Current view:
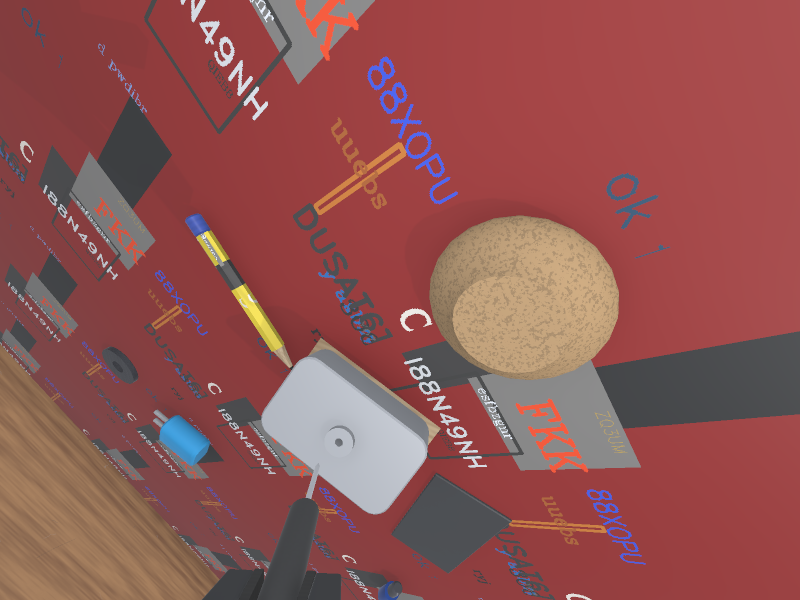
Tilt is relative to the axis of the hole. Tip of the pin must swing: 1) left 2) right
2
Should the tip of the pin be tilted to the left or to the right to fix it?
The tip should be tilted to the right.
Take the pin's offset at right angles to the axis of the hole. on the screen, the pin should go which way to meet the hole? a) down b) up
a
